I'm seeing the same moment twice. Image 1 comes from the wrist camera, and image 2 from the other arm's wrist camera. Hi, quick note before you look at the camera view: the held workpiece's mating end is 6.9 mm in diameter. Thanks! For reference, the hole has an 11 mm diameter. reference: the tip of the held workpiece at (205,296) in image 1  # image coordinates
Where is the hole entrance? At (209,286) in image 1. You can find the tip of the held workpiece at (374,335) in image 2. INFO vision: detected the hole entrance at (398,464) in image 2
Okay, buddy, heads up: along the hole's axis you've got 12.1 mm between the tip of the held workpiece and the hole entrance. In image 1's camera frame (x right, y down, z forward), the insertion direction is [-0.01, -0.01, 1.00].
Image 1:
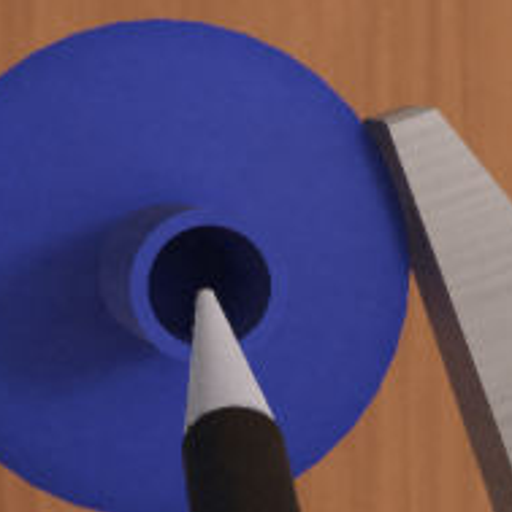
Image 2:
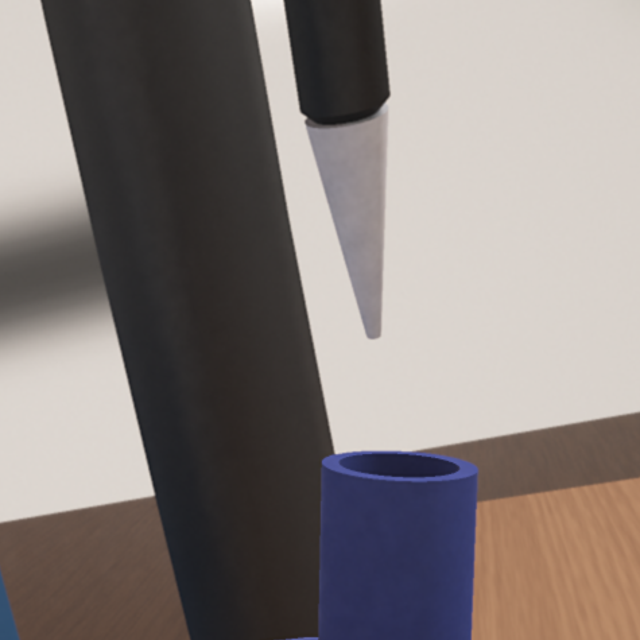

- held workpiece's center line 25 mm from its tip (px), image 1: (237,474)
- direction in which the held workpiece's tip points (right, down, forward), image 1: [0.06, -0.44, 0.89]
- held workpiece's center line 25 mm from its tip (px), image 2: (339,63)
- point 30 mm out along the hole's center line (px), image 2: (407,137)
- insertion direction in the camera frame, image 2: [0.00, 0.99, 0.11]
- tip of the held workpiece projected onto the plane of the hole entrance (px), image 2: (370,462)
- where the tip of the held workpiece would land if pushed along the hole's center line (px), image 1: (180,287)

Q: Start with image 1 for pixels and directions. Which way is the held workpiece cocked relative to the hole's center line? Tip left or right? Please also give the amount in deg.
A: right, 4°

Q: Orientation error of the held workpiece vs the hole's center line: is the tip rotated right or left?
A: right

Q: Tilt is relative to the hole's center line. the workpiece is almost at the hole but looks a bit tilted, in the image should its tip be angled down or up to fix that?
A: its tip should be angled down.

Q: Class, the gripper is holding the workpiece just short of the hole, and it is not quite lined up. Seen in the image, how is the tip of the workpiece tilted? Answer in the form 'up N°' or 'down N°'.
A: up 26°

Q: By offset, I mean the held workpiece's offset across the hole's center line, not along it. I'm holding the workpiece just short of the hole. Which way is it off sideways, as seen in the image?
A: Left.

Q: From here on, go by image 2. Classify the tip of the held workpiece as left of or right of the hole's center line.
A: left

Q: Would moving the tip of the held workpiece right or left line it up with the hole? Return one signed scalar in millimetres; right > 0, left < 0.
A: 3
